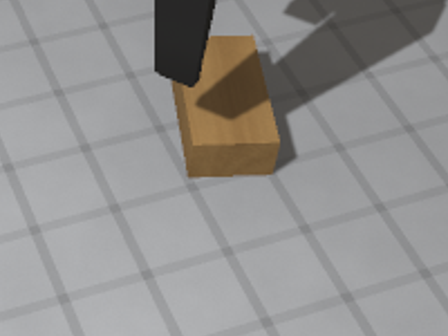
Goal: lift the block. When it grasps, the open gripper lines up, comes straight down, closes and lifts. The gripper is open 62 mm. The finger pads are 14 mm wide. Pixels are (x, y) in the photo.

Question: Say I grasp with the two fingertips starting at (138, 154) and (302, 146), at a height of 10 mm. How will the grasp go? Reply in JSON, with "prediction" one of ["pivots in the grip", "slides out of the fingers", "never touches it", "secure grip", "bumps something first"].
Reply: {"prediction": "secure grip"}
